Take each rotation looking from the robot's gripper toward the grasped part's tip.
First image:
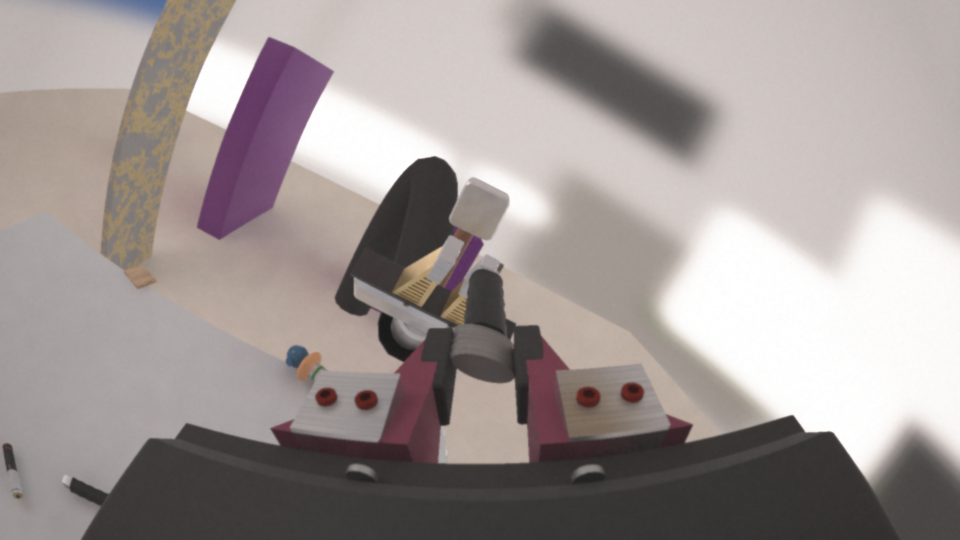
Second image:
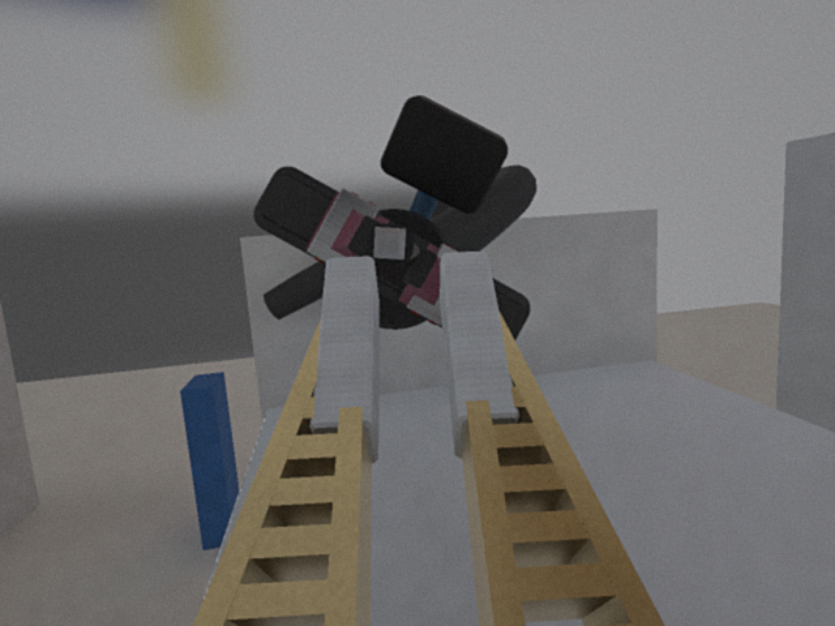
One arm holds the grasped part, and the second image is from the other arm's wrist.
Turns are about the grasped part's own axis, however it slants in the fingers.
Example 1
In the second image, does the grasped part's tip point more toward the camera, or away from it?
toward
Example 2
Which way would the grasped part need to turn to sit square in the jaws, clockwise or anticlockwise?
anticlockwise
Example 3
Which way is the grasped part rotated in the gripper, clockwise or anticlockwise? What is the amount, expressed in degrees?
clockwise, 25.2°
